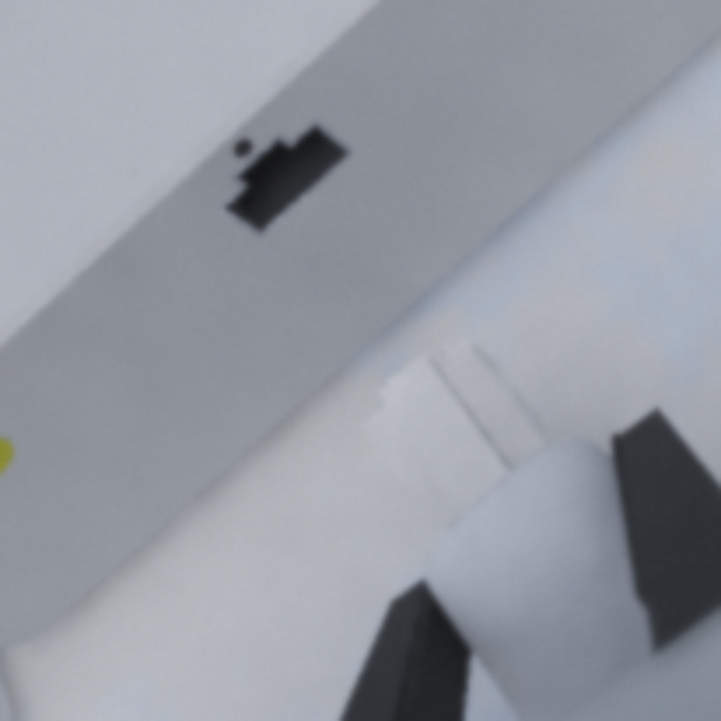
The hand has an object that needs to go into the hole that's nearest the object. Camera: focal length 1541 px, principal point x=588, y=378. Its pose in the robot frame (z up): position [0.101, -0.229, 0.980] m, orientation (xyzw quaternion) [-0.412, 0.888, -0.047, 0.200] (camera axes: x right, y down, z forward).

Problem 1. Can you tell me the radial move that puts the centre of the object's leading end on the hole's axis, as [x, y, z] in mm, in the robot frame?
[0.0, 0.0, -7.6]
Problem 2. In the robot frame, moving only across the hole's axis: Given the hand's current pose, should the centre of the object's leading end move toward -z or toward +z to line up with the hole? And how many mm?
7.6 mm -z
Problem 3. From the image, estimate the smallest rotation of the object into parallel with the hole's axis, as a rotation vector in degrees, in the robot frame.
[0, -7, 0]
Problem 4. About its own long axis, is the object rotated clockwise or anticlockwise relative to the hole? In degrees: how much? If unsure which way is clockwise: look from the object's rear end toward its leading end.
0°
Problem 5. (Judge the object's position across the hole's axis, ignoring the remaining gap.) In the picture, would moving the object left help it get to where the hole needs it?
No
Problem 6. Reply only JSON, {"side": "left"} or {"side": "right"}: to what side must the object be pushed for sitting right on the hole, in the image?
{"side": "right"}
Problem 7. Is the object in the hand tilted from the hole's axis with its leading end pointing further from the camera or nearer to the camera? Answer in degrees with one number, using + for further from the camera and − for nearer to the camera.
7
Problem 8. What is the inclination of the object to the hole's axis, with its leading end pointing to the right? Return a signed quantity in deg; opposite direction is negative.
1
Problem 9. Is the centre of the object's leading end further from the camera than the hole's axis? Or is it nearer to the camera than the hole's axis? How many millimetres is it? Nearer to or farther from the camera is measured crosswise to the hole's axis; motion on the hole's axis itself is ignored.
7.5 mm nearer
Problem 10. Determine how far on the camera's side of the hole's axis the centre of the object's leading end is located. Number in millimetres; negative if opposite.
7.5
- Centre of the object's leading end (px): x=429, y=391
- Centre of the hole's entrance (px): x=287, y=179
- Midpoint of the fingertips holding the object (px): x=542, y=524
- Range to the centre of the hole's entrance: 15.8 cm
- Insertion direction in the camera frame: [-0.58, -0.71, 0.39]
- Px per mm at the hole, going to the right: 10.1
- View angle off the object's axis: 56°
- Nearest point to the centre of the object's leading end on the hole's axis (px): x=463, y=411
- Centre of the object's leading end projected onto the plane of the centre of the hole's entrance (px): x=247, y=150
